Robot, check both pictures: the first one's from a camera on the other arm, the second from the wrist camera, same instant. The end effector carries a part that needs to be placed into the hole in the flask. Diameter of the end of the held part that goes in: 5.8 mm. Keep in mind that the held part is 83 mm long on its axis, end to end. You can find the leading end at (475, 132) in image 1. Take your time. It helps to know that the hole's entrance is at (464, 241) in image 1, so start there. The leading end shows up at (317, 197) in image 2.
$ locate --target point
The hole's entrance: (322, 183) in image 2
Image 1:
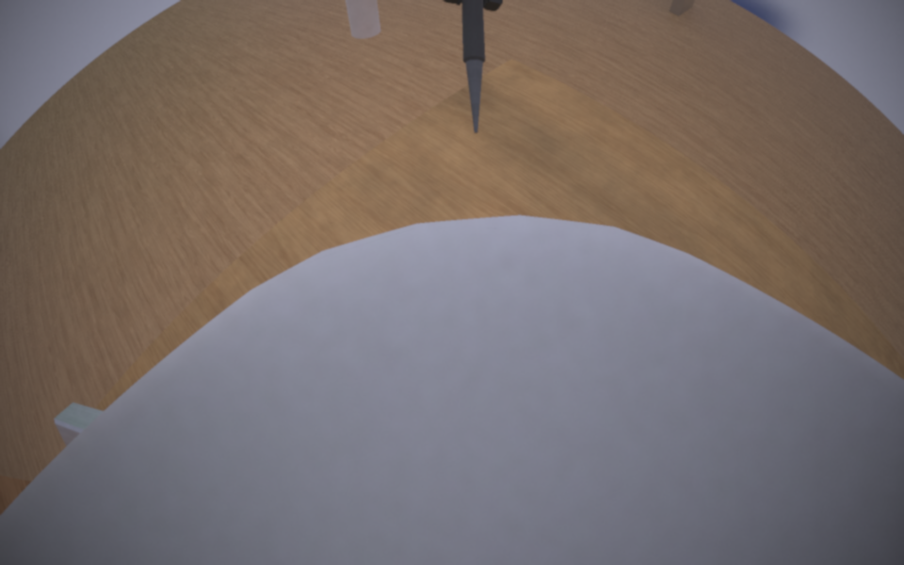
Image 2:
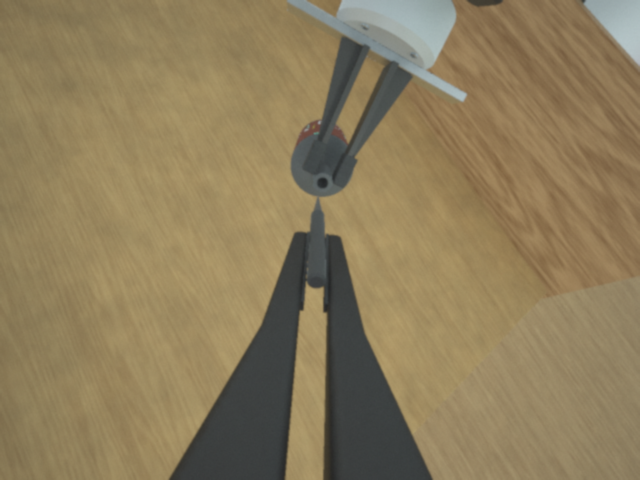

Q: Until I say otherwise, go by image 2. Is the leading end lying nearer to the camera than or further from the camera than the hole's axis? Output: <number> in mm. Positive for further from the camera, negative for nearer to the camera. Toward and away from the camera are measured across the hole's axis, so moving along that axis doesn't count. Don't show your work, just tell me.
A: -1.9
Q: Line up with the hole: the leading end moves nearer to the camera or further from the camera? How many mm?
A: 1.9 mm further
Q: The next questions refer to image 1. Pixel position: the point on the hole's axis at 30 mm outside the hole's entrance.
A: (464, 146)
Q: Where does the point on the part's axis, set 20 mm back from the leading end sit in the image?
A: (474, 75)
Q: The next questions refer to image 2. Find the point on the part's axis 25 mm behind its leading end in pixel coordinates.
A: (317, 215)
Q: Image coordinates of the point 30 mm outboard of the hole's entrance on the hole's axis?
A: (322, 198)
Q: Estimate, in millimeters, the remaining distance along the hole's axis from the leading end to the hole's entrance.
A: 34.5 mm
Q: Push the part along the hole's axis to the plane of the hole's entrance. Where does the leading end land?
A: (318, 180)
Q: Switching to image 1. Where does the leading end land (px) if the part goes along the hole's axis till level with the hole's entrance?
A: (476, 241)
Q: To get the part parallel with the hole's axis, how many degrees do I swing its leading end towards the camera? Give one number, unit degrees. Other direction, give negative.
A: -1
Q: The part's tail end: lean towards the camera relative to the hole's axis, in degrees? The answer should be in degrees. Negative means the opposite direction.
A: -1
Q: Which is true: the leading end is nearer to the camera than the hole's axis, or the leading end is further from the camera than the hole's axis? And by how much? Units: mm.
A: 0.3 mm nearer
